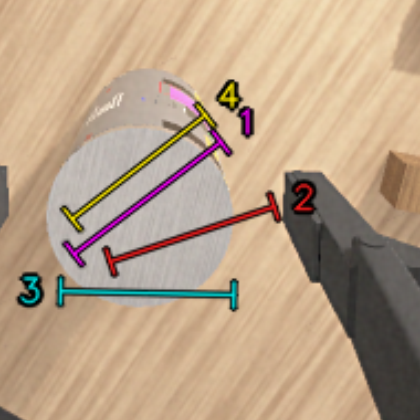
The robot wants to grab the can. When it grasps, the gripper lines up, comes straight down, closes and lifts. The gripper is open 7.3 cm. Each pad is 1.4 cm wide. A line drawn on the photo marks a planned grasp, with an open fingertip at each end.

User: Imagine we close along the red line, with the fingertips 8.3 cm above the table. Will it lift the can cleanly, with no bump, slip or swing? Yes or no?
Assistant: No
